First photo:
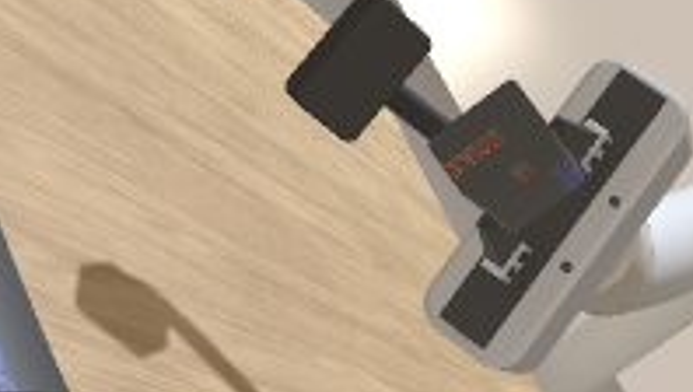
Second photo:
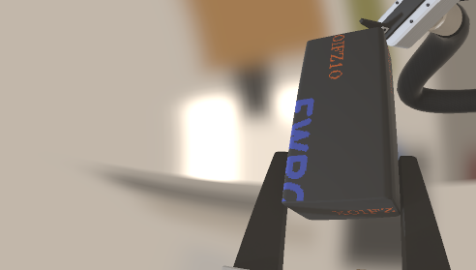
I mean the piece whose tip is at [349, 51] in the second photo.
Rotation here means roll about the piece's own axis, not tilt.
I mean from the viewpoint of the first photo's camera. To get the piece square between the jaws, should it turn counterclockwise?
Yes
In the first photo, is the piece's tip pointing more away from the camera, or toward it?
Toward
